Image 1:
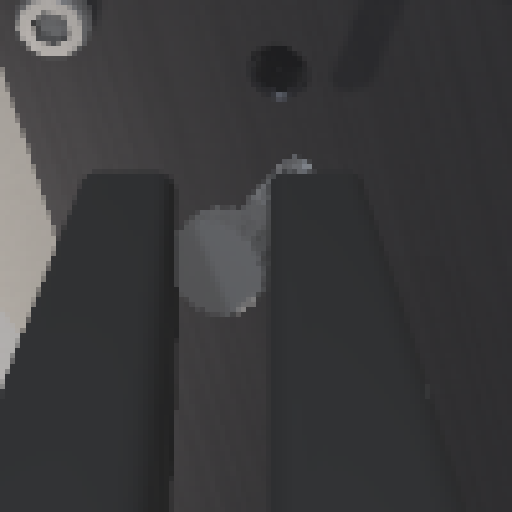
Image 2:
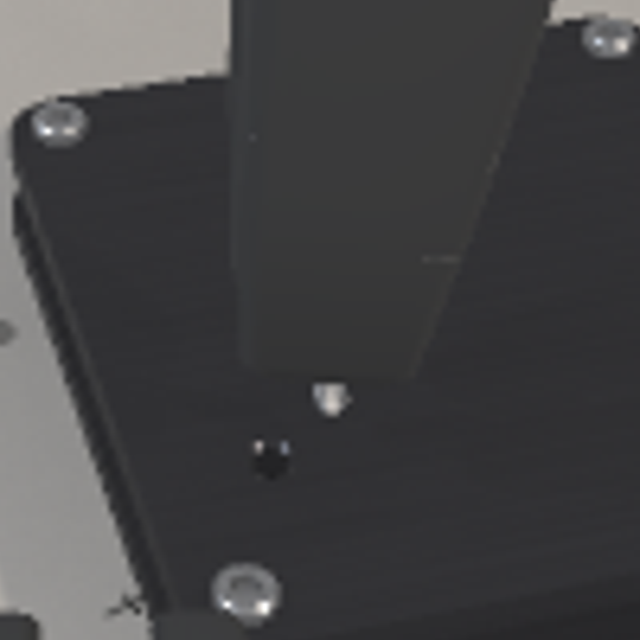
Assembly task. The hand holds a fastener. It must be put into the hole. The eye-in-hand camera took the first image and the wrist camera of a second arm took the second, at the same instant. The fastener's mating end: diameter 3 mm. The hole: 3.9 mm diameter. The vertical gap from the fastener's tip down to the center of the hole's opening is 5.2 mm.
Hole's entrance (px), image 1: x=278, y=71
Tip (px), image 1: x=298, y=174
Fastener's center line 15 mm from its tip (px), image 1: x=221, y=261
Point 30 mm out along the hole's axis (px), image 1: x=207, y=312
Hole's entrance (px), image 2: x=270, y=459
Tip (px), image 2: x=331, y=400
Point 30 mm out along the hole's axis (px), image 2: x=283, y=203
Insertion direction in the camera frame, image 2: [0.00, 0.78, 0.62]
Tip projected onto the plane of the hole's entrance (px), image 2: x=329, y=441
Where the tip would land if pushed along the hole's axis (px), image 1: x=308, y=136

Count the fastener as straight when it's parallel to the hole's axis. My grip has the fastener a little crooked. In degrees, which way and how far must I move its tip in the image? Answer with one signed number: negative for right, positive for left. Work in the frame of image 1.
14°

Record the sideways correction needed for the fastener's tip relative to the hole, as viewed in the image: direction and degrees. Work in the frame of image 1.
Left, 14°

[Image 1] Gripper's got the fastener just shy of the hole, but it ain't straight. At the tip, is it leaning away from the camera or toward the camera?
Away

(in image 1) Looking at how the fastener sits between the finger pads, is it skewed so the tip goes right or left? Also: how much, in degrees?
Right, 21°

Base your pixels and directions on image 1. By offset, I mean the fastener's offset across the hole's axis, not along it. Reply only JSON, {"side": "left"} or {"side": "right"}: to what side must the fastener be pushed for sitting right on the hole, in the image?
{"side": "left"}

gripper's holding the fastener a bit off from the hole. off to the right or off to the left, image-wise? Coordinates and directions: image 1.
to the right

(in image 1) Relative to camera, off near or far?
Far

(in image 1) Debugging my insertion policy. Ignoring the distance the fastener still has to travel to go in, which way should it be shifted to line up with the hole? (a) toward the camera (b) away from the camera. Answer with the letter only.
a
